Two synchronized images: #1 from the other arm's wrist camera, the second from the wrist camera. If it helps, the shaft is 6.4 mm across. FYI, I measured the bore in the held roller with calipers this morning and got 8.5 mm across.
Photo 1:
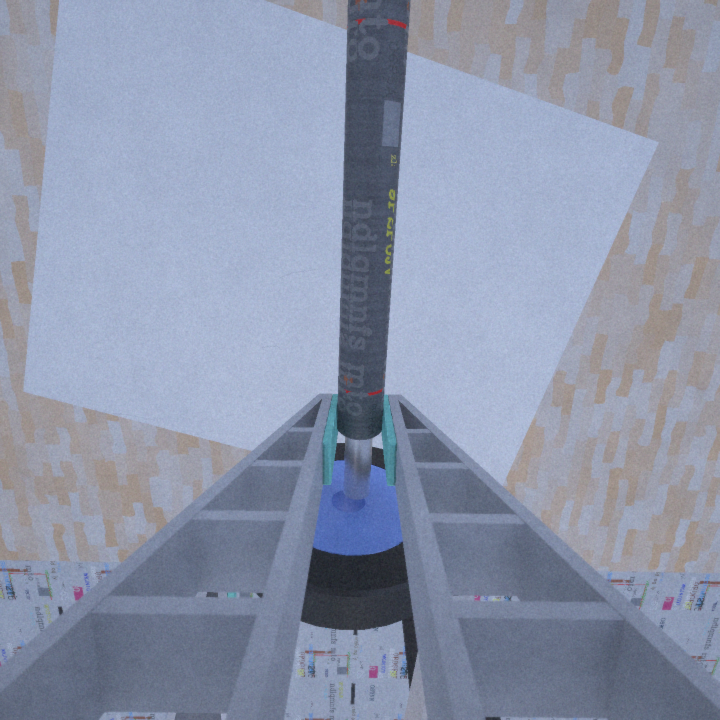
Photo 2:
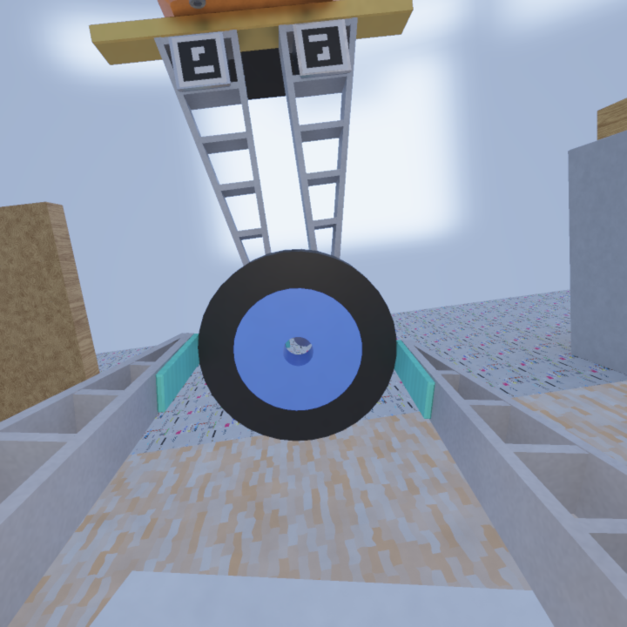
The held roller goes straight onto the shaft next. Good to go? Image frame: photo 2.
Not yet. Swing the held roller's back end 3° right, pivoting on its leading end. Move the held roller 2 mm right. Then guide it straight on.
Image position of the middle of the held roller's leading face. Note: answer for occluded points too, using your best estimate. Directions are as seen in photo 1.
(348, 500)
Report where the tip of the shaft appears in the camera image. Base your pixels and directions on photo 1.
(356, 491)
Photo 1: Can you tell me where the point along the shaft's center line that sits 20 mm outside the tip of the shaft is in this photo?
(353, 554)
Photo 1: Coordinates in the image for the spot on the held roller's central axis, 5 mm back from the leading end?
(346, 517)
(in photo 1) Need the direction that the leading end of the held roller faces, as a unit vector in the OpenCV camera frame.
[0.09, -0.93, -0.36]
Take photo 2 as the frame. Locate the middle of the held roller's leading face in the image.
(298, 341)
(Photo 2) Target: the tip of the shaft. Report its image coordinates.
(303, 336)
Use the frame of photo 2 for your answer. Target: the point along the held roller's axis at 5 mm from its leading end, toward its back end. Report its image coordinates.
(298, 346)
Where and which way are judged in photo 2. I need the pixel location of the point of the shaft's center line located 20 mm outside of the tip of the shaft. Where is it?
(308, 358)
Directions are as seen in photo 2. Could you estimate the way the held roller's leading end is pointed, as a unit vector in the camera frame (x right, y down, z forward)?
[-0.03, -0.23, 0.97]
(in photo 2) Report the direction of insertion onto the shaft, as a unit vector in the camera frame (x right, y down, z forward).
[-0.08, -0.23, 0.97]
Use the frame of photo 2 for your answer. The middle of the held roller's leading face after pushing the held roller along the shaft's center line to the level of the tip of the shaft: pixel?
(298, 338)
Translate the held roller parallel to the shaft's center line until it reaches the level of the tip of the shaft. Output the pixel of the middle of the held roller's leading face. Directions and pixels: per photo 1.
(348, 490)
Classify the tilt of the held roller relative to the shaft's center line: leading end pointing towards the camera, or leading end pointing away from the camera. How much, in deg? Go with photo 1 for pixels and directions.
0°
